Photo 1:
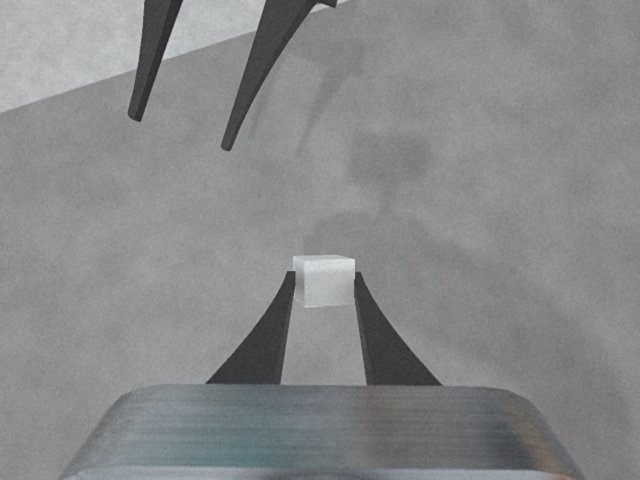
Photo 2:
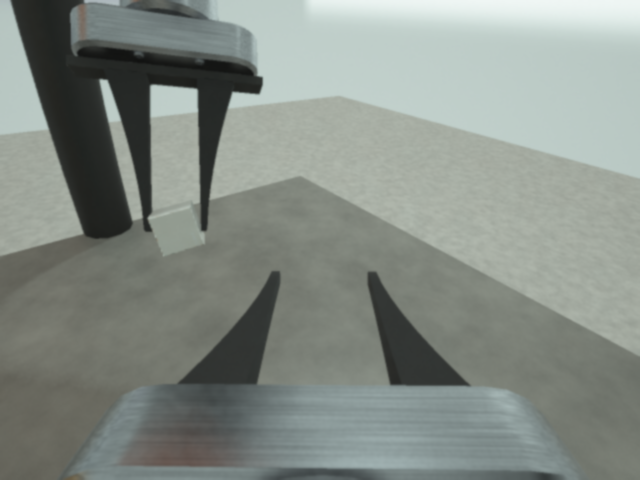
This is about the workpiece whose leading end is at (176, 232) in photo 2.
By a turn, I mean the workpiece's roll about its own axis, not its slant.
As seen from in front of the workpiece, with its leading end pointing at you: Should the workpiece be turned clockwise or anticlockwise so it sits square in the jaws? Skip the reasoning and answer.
clockwise
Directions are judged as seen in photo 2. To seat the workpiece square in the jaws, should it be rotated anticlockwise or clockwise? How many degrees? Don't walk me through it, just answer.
clockwise, 17 degrees
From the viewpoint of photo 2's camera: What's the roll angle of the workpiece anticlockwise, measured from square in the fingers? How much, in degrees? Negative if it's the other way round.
17
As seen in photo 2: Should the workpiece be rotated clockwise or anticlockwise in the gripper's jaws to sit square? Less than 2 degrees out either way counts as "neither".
clockwise
